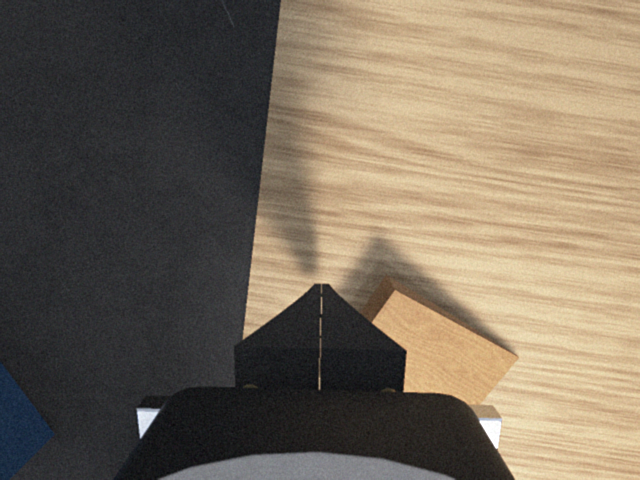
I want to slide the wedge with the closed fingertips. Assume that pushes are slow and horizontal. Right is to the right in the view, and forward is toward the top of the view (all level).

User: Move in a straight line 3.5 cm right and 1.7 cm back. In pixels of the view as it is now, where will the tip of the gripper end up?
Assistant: (390, 331)

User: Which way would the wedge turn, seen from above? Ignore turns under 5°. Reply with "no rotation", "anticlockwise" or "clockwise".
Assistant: no rotation
